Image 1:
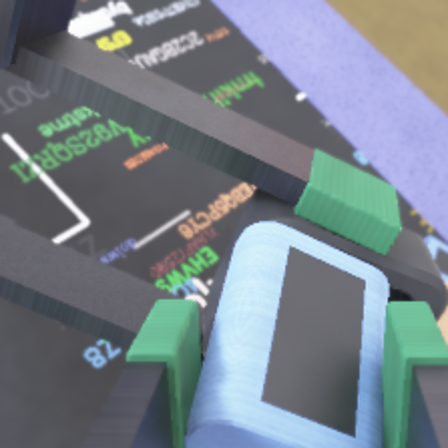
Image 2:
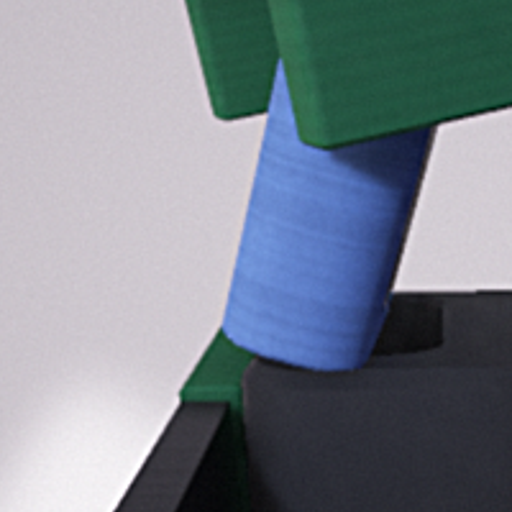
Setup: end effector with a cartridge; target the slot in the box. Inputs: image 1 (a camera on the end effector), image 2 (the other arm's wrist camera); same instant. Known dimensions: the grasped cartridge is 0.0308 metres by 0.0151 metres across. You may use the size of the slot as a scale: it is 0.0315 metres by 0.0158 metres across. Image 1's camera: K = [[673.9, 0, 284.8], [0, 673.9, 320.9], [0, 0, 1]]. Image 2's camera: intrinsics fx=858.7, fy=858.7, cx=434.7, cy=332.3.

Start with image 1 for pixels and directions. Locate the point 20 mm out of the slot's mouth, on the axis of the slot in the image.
[354, 367]

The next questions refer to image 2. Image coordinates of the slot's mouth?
[379, 321]

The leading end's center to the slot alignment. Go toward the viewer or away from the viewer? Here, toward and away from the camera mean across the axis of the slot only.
away

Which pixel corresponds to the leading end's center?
[312, 320]

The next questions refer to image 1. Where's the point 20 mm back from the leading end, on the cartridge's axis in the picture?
[300, 348]

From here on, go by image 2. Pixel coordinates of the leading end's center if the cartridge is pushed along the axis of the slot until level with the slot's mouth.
[313, 342]

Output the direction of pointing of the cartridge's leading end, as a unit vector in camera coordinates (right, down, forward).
[-0.27, 0.92, 0.28]

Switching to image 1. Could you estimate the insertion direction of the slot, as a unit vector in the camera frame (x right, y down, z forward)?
[-0.04, -0.55, 0.83]

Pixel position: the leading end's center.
[311, 269]

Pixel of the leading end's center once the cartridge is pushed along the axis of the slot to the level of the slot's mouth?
[310, 263]

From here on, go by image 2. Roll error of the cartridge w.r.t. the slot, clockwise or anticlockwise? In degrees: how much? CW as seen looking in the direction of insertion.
2 deg clockwise

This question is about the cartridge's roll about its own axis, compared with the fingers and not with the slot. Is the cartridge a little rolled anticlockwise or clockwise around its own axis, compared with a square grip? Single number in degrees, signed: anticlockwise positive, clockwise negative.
-27

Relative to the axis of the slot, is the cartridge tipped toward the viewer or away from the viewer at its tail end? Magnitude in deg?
5 deg toward

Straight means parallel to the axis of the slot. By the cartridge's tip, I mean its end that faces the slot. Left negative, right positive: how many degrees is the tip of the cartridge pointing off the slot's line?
-16°

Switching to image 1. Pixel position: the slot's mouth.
[341, 307]

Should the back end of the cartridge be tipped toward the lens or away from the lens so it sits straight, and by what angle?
Toward the lens, 12°
